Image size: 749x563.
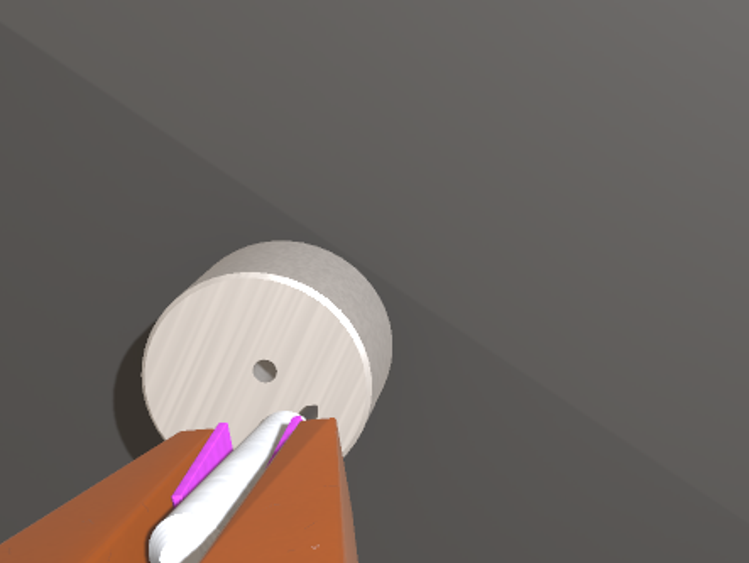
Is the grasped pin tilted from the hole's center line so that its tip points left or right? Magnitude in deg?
right, 1 degree
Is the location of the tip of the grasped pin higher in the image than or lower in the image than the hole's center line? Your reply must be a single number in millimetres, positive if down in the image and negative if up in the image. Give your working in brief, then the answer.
Tip at (316, 406), hole at (264, 371)
Gap along the axis ≈ 8.1 mm
Pushed straight in, it lands at (329, 384)
Its miss has a component of 12.8 px down in the image
Scale that way ≈ 6.26 px/mm
Offset = 12.8 / 6.26 = 2.0 mm
Answer: +2.0
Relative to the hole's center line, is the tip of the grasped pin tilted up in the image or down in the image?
down
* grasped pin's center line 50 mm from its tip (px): (186, 553)
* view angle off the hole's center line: 27 degrees
